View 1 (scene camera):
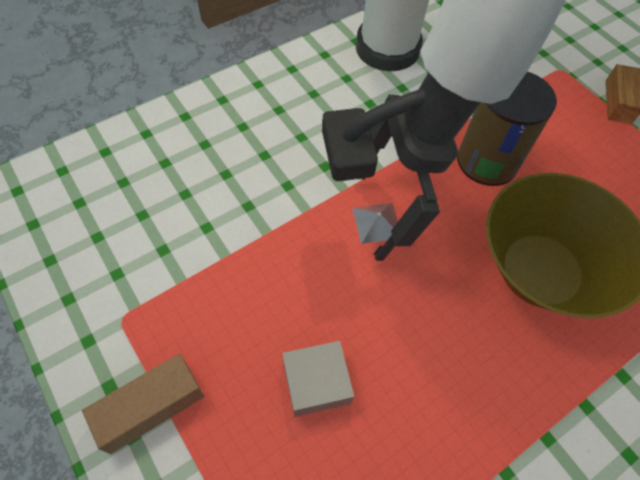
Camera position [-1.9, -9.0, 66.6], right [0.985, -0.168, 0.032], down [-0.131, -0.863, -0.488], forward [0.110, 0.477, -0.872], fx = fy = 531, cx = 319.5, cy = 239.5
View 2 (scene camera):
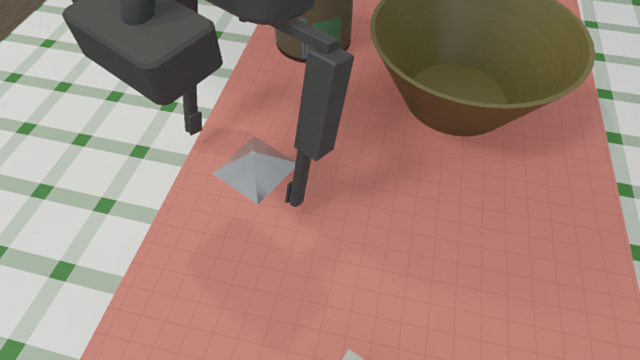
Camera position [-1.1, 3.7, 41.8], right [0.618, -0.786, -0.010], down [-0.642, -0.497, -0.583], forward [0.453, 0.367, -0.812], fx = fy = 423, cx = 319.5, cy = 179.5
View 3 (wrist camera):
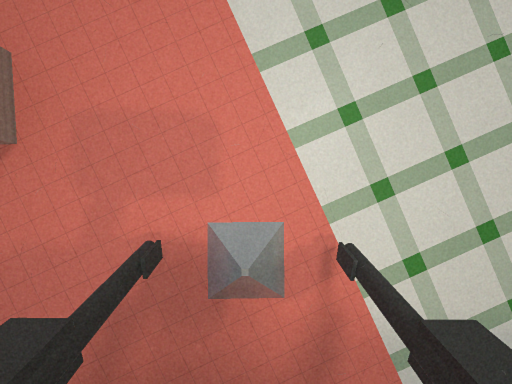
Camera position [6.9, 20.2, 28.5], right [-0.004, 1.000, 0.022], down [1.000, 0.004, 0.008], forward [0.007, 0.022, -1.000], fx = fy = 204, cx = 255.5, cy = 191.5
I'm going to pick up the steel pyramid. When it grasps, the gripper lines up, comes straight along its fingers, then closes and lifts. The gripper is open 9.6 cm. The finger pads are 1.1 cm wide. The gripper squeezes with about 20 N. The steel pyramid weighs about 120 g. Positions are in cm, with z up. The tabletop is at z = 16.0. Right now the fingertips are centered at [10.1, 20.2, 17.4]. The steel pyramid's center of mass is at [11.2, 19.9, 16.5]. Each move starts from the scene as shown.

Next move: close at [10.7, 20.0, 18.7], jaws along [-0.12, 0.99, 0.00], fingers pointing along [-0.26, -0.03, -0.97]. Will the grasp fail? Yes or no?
Yes

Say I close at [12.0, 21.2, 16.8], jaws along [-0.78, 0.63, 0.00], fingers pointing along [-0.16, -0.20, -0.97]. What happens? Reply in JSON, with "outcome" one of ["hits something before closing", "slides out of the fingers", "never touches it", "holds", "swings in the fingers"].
{"outcome": "slides out of the fingers"}

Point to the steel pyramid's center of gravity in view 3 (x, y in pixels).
[245, 263]

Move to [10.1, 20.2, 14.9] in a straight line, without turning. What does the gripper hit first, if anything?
The table

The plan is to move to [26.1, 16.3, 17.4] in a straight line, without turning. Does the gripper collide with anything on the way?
Yes.

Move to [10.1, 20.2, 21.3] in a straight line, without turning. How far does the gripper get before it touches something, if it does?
All the way
